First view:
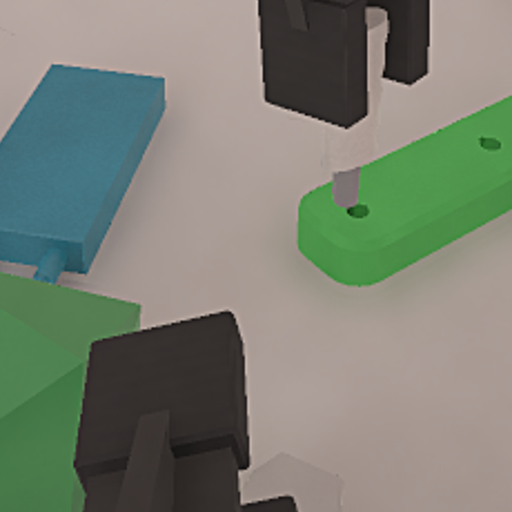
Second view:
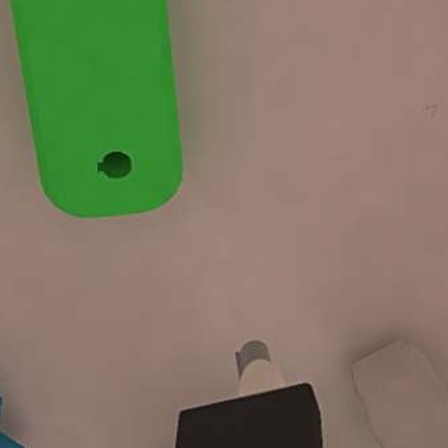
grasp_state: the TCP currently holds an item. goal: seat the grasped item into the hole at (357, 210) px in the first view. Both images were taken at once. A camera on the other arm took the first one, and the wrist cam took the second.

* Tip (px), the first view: x=345, y=200
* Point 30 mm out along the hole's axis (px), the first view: x=369, y=86
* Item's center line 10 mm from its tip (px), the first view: x=349, y=153
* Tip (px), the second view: x=254, y=351
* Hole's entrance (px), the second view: x=116, y=165
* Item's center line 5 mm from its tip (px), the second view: x=258, y=373
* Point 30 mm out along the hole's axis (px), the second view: x=117, y=265
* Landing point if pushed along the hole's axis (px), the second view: x=236, y=267
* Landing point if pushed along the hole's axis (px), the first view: x=336, y=300
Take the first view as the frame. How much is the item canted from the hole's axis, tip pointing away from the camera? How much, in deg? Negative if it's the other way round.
0
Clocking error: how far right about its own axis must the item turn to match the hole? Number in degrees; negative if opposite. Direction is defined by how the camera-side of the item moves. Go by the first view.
-4
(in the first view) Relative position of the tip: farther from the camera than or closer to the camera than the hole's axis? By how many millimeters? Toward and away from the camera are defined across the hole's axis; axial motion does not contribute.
26.8 mm closer
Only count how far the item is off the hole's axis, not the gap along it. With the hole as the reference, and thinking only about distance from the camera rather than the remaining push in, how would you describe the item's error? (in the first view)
Closer to the camera than the target
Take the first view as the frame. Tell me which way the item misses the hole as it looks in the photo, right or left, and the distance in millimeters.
Left, 2.4 millimeters
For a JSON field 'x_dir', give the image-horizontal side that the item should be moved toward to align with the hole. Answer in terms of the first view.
right
